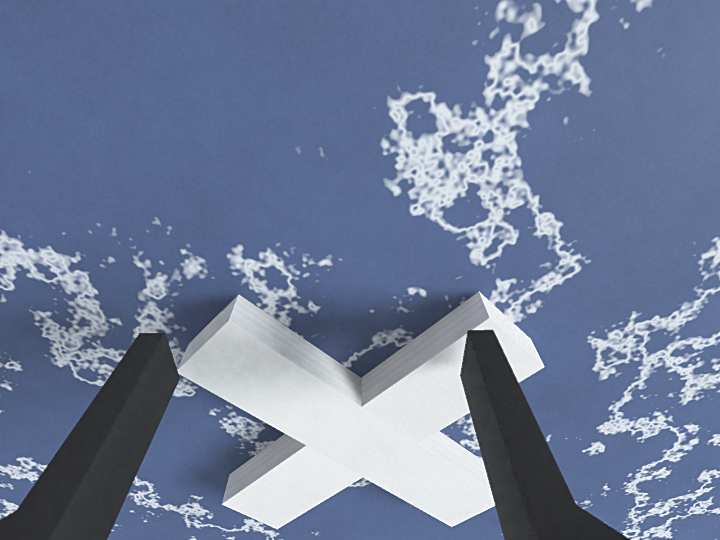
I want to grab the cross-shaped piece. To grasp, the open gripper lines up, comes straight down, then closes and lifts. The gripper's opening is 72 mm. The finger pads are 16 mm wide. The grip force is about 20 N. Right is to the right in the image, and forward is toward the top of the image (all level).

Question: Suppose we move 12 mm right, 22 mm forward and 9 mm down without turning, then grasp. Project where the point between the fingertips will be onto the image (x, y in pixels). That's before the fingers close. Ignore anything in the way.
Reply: (367, 259)

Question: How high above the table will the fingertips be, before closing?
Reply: 7 mm

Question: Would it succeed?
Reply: No.

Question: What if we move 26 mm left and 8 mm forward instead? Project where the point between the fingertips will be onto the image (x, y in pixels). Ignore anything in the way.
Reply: (208, 330)

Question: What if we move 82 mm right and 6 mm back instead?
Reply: (641, 370)

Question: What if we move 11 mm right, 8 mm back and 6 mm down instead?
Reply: (362, 360)
